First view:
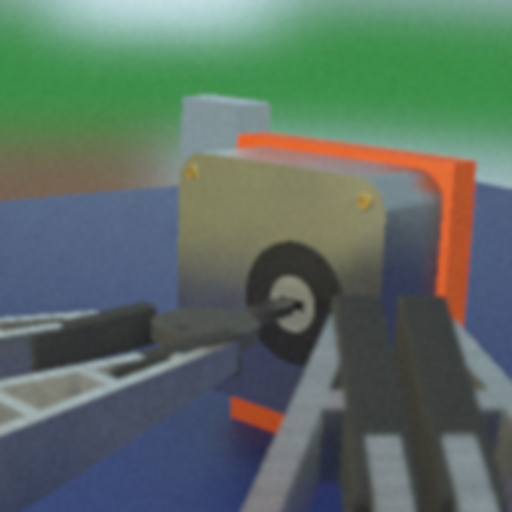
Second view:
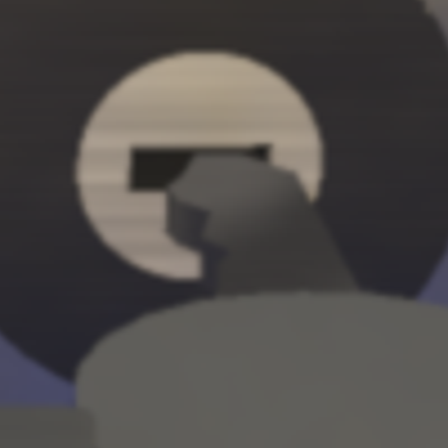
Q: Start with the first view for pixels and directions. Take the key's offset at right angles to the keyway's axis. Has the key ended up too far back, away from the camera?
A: No
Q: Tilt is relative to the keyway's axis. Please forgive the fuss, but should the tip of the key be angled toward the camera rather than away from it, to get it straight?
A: Yes
